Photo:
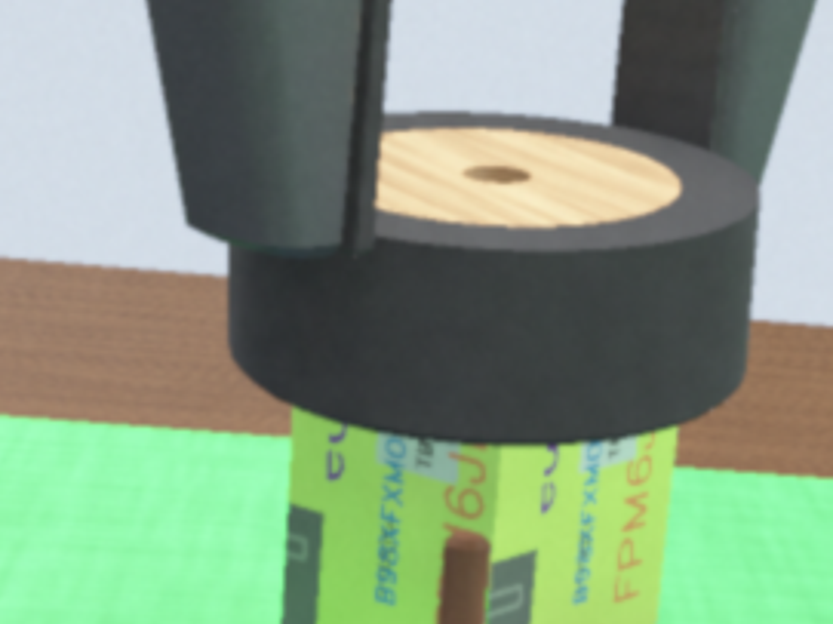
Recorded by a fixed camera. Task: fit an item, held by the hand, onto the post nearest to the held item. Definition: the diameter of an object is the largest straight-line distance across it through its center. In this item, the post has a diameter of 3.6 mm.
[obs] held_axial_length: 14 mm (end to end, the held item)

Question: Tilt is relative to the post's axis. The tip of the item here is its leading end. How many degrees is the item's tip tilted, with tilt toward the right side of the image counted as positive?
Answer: 2°
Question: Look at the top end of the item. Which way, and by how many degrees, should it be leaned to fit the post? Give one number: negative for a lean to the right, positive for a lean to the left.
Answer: -2°
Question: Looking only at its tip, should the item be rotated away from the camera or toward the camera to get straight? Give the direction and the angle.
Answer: Toward the camera, 6°
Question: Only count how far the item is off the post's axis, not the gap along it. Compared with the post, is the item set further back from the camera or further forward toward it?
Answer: Further forward
